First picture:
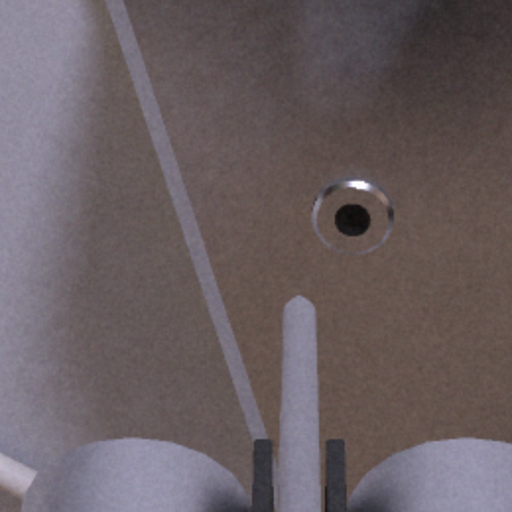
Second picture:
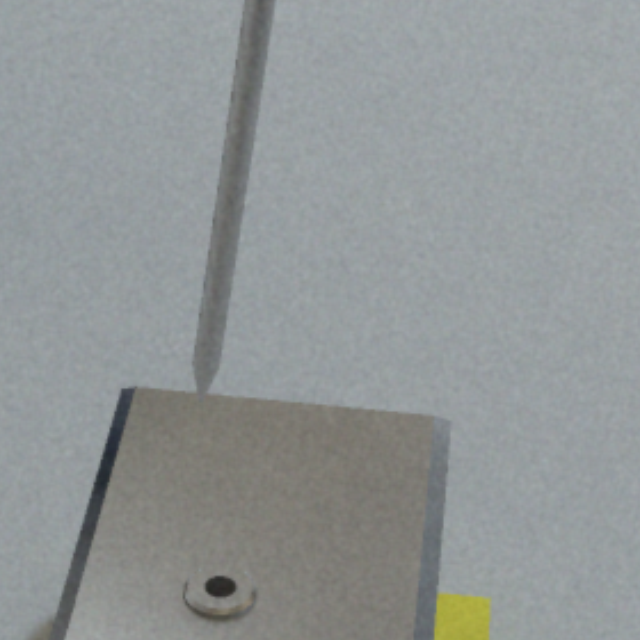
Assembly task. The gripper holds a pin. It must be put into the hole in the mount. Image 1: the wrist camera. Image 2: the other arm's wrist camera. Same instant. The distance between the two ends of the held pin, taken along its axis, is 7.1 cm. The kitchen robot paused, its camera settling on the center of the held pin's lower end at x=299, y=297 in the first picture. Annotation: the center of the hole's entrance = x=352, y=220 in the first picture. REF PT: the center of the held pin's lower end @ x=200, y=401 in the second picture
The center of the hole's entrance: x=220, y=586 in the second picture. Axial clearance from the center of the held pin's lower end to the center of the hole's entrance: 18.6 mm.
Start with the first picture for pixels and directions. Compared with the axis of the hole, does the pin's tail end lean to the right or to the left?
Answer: Right
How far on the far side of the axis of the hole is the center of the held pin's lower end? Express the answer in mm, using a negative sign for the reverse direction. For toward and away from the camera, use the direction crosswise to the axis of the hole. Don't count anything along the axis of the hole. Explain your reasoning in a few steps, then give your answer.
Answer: The first picture: tip at x=299, y=297, hole at x=352, y=220
The second picture: tip at x=200, y=401, hole at x=220, y=586
Let g be the gap along the axis, d the offset away from the first picture's camera, and s the offset to the right in the first picture
s ≈ -3.3 mm
In the first picture it looks 6.0 mm out along the axis: 0.42 g + 0.91 d + 0.02 s = 6.0
In the second picture it looks 16.1 mm out along the axis: 0.75 g - 0.58 d - 0.33 s = 16.1
Solving: g = 18.5 mm, d = -1.9 mm
Answer: -1.9
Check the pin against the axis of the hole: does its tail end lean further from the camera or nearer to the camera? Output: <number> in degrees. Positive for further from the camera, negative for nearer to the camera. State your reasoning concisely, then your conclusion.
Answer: If it were straight, the pin would be seen about 28° from end-on
It's seen about 19° from end-on
Its tail end leans 28 - 19 = 9° nearer to the camera, so its tip points further from the camera
Answer: -9
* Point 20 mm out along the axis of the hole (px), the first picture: x=339, y=336
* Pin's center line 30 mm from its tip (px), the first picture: x=299, y=469
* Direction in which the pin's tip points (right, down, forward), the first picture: [0.00, -0.22, 0.97]
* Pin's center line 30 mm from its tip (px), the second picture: x=250, y=68
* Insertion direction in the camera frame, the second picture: [-0.05, 0.72, 0.69]
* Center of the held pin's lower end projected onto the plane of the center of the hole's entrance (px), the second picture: x=200, y=562
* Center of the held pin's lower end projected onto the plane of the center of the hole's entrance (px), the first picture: x=315, y=193
